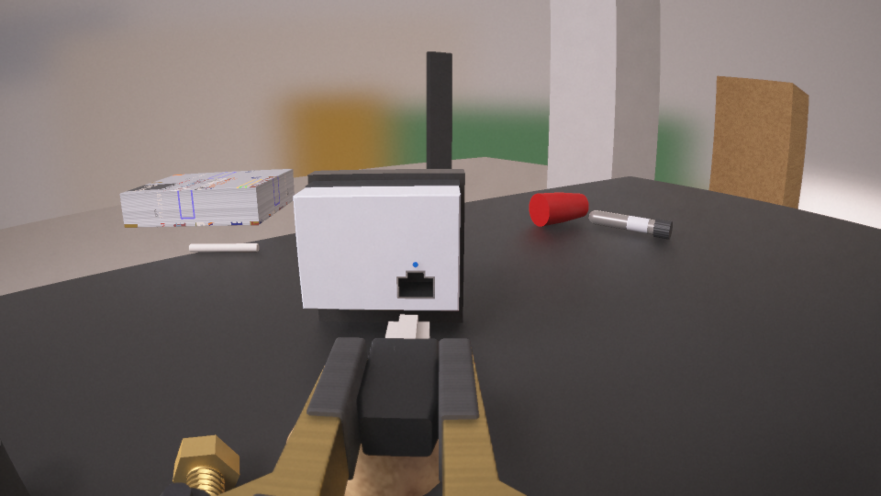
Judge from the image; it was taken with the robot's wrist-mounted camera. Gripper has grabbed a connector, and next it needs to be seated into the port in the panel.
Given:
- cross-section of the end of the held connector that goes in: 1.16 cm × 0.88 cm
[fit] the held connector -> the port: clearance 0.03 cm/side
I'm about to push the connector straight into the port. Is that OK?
Yes. It's lined up and straight, so push it straight in.
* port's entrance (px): (415, 287)
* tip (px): (409, 331)
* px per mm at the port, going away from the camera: 2.6
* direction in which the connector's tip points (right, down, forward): [0.00, -0.29, 0.96]
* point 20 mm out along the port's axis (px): (412, 311)
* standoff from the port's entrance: 0.034 m
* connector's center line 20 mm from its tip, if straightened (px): (404, 367)
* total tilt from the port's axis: 0°
